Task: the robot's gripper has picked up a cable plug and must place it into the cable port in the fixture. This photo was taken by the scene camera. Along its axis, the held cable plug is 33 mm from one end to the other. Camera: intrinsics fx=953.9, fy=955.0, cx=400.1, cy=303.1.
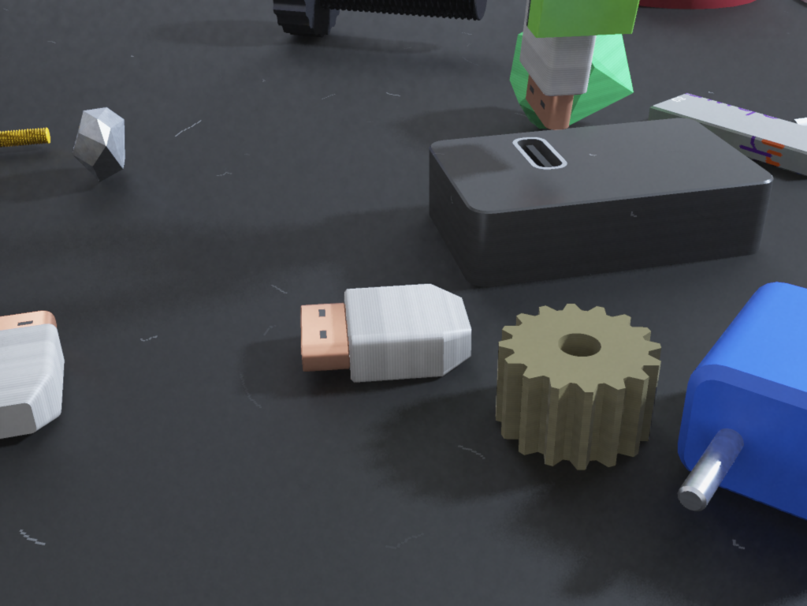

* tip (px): (546, 112)
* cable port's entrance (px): (539, 152)
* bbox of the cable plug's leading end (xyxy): [523, 95, 571, 131]
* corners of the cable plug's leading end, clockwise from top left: (523, 96), (545, 95), (571, 129), (547, 131)
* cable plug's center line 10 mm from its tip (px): (552, 73)
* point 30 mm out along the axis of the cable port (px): (546, 30)
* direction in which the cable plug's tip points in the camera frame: [-0.04, 0.79, 0.61]
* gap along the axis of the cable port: 10.2 mm
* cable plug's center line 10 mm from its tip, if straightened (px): (549, 71)
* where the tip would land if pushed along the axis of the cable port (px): (544, 152)
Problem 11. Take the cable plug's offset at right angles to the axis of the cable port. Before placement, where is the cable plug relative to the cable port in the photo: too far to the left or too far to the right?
It's too far to the right.
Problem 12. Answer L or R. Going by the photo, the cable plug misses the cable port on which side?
R
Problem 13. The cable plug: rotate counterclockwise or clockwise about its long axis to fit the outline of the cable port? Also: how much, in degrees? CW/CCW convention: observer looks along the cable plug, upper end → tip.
0°
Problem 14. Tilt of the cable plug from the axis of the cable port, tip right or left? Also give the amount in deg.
4° left
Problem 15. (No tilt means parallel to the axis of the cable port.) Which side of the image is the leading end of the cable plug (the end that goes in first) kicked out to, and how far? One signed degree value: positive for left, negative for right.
4°
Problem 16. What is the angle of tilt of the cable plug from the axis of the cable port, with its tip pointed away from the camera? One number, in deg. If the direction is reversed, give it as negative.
7
